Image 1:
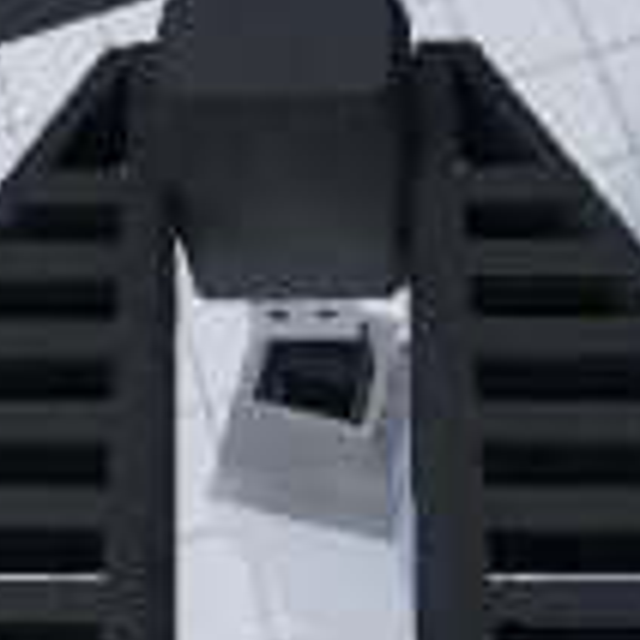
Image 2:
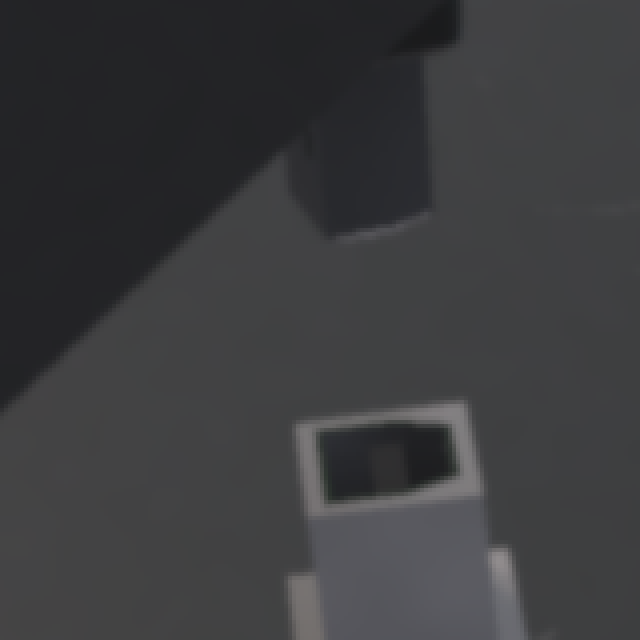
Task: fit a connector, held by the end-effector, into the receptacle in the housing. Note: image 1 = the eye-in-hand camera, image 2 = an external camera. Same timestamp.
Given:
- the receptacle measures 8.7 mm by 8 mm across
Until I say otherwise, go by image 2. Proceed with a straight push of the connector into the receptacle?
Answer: Not yet. Tilt the connector's tail end 2° left, pivoting on its tip. Turn it 14° clockwise, as seen from its tail end. Shift the connector 1 mm towards the camera. Then slide it straight in.

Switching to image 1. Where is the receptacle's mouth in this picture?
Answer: [319, 363]

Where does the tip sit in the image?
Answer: [305, 295]

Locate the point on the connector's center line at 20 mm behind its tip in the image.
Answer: [294, 189]

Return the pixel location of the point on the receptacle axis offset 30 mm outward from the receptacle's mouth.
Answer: [316, 248]

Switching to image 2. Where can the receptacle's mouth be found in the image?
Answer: [387, 458]

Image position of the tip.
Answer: [363, 208]

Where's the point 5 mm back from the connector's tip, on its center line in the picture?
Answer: [357, 133]

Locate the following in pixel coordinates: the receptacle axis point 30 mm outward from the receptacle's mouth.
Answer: [334, 25]

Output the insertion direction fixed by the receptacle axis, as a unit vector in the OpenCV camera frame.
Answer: [0.08, 0.79, 0.61]

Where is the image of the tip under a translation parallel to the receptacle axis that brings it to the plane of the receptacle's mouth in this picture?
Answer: [392, 449]

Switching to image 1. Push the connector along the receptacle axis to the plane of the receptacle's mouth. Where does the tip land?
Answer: [308, 356]

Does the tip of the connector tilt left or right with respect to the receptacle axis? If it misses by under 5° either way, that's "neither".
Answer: neither
